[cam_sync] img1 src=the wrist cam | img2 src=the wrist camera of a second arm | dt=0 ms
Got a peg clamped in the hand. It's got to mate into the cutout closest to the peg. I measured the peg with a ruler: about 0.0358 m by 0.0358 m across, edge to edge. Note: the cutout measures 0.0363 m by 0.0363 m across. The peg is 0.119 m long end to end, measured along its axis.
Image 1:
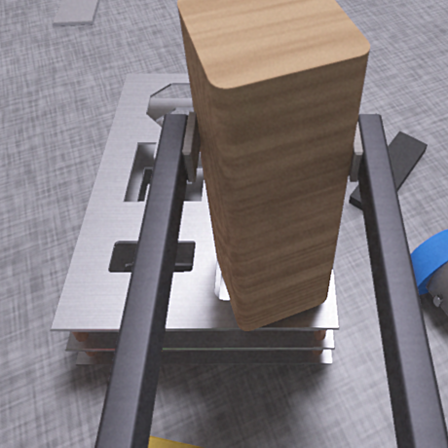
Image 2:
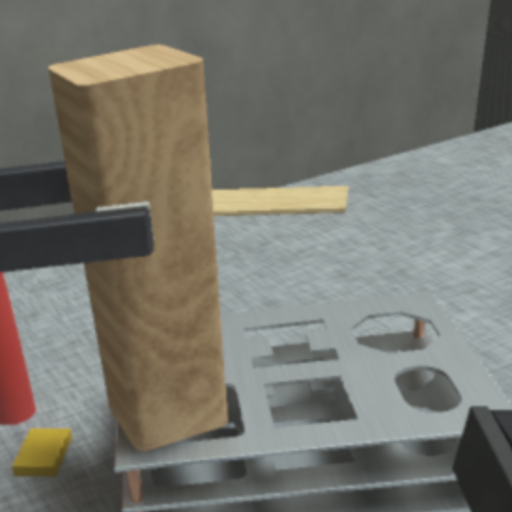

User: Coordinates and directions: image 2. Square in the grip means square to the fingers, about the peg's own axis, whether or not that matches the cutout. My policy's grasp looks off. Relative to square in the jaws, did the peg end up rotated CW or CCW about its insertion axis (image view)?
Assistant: CCW
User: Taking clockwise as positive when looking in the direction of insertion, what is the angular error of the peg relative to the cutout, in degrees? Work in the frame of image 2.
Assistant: -20°
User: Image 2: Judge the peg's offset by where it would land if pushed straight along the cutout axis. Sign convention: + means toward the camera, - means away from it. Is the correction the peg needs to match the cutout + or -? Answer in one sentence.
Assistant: The correction is -.
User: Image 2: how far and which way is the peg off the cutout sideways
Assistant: 9.6 mm left
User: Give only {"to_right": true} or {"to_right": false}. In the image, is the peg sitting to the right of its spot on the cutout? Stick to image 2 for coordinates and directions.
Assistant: {"to_right": false}
